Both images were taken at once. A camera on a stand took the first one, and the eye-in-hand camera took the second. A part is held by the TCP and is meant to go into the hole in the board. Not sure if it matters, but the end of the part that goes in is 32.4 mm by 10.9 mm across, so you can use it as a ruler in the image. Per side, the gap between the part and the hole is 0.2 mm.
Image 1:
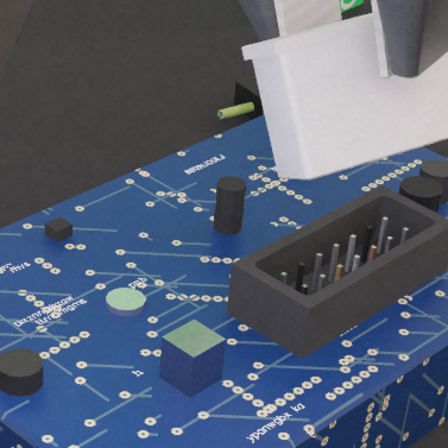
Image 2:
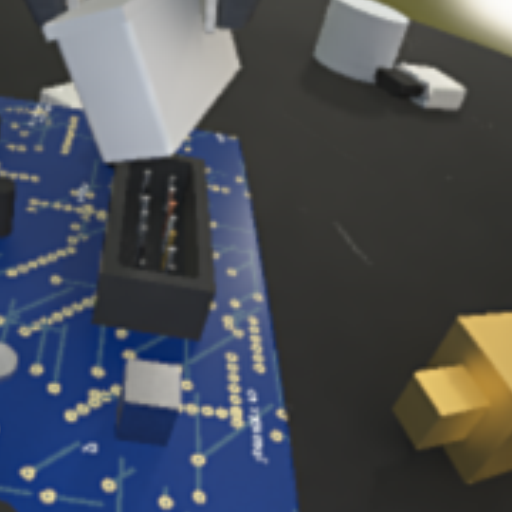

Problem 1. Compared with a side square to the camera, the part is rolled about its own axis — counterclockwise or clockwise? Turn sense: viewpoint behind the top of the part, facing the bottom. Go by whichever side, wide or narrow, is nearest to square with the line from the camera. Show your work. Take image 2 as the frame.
Across its bottom, its midline runs from (147, 113) to (212, 105)
Square to the camera, that would run from (144, 120) to (213, 99)
So it's rolled about 27° clockwise
=> Clockwise

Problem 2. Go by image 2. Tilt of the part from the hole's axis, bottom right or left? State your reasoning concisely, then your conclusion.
Bottom at (179, 109)
10 mm back along its center line: (159, 48)
If it were straight, that would be at (193, 48)
The difference has a component of 33.4 px left
At about 6.99 px/mm, that's 33.4 / 6.99 = 4.8 mm
Its top leans asin(4.8 / 10) = 29° that way, so its bottom points right
=> Right

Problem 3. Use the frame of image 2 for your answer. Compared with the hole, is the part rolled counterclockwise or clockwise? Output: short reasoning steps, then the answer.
Across its bottom, its midline runs from (147, 113) to (212, 105)
Matched to the hole, that would run from (144, 119) to (214, 100)
So it's rolled about 22° clockwise
=> Clockwise

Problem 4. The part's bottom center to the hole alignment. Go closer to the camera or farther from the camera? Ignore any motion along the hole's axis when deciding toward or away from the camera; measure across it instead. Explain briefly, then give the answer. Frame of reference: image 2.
Image 2: bottom at (179, 109), hole at (160, 206)
Image 1: bottom at (385, 152), hole at (348, 242)
Let g be the gap along the axis, d the offset away from image 2's camera, and s the offset to the right in image 2
s ≈ -0.7 mm
In image 2 it looks 14.9 mm out along the axis: 0.85 g + 0.53 d = 14.9
In image 1 it looks 3.3 mm across the axis (right is positive): 0.65 d + 0.76 s = 3.3
Solving: g = 13.9 mm, d = 5.9 mm
=> Closer
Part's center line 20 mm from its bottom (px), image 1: (358, 21)
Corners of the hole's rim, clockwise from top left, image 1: (251, 264), (383, 194), (438, 222), (307, 297)
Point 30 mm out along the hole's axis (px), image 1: (376, 65)
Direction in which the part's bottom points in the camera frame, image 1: [0.23, 0.94, 0.23]
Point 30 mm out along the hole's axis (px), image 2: (205, 20)
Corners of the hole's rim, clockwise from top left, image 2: (130, 151), (193, 162), (200, 279), (117, 265)
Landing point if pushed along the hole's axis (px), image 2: (160, 186)
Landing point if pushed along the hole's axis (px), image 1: (371, 229)

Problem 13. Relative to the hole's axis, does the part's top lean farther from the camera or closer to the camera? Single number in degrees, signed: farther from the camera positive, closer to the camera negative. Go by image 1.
20

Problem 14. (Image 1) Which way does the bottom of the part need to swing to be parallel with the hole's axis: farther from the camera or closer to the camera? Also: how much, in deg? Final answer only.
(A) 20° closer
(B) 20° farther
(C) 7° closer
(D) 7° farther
B
